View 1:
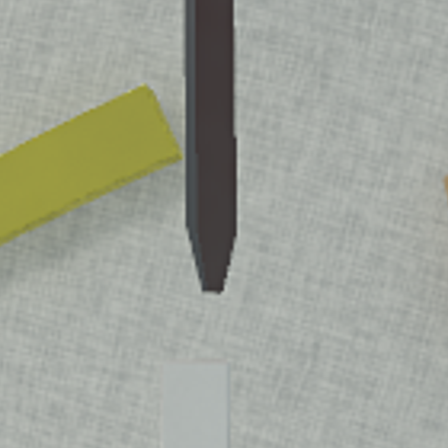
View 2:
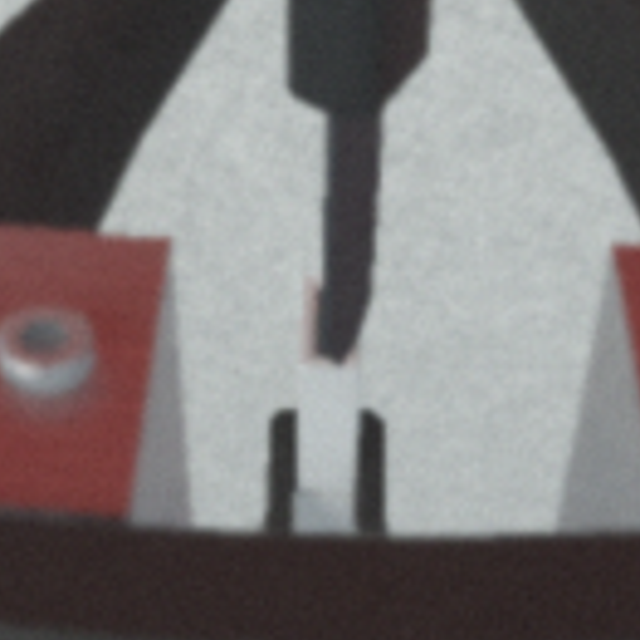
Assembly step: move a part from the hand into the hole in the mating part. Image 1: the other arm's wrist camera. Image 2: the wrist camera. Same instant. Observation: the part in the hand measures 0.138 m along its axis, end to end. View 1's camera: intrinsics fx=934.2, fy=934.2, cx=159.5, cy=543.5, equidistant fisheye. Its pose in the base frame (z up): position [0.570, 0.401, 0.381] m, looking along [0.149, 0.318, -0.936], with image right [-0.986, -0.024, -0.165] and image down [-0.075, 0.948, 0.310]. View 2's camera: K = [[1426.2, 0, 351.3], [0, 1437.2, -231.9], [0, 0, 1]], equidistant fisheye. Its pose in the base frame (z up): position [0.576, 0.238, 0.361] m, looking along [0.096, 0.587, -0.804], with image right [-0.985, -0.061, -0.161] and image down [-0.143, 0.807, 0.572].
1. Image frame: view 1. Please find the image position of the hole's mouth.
(194, 361)

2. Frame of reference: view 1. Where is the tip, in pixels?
(212, 292)

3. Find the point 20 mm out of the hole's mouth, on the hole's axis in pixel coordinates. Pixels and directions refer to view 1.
(193, 224)

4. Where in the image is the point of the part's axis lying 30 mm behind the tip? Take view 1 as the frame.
(210, 68)

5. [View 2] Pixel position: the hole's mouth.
(330, 319)

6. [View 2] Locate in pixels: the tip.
(344, 357)

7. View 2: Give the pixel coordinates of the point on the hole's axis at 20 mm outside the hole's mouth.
(332, 224)

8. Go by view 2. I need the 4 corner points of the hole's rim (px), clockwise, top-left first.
(317, 285), (344, 286), (343, 355), (315, 354)

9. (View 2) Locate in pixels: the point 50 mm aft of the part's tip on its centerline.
(357, 86)

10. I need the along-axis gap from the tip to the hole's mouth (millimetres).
8.6 mm

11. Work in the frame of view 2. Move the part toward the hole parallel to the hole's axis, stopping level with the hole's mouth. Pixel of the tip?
(343, 395)

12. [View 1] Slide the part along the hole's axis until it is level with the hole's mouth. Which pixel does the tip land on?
(212, 359)

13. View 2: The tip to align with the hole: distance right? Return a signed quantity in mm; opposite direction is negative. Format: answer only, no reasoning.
-2.2

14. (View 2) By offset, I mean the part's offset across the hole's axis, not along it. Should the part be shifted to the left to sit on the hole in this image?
Yes

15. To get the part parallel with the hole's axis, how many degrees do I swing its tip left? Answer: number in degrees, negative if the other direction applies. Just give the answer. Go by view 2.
0

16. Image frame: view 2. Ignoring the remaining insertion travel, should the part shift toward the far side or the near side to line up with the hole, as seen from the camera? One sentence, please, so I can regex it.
It should shift toward the far side.

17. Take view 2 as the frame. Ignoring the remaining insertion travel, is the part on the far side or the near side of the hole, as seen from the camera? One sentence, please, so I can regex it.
It is on the near side.

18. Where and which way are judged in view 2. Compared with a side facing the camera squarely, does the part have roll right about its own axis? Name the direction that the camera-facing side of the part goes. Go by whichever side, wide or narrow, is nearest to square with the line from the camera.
No

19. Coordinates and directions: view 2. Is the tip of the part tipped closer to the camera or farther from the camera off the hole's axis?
Farther

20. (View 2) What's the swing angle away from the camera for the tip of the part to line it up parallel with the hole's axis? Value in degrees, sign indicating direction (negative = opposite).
-2

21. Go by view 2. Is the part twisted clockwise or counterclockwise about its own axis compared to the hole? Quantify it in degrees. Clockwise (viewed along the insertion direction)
Clockwise, 31 deg

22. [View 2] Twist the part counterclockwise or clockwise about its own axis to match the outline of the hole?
Counterclockwise
